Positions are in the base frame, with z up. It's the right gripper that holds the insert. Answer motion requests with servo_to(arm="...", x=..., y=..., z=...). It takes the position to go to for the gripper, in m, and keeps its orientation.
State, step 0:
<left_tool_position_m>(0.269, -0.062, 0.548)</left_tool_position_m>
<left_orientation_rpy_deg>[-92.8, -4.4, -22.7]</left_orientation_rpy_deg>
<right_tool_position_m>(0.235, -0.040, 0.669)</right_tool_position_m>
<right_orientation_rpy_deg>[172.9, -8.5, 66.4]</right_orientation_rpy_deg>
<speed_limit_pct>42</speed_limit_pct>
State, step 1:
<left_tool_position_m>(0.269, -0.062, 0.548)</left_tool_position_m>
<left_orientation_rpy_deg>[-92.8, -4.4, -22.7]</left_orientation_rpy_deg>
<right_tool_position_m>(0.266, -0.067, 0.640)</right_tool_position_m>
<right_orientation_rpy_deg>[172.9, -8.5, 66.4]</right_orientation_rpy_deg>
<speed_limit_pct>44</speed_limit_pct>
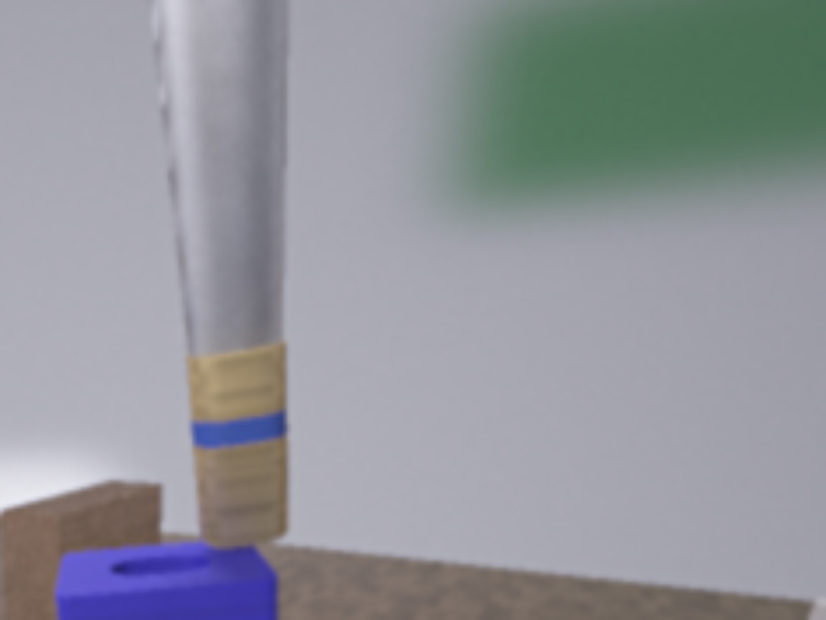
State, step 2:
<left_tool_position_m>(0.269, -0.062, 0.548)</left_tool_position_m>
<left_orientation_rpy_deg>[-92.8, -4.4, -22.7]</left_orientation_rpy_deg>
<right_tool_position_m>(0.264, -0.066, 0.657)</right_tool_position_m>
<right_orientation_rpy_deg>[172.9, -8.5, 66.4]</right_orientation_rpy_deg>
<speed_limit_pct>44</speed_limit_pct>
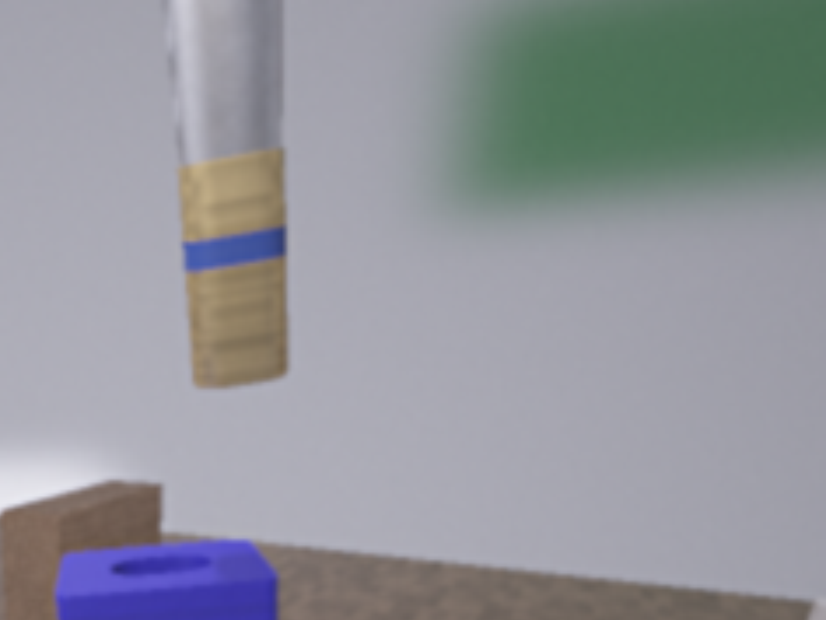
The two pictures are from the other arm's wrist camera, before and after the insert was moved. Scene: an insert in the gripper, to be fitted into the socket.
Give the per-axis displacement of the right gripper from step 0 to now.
(0.029, -0.026, -0.012)

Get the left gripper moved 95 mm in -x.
servo_to(arm="left", x=0.174, y=-0.062, z=0.548)
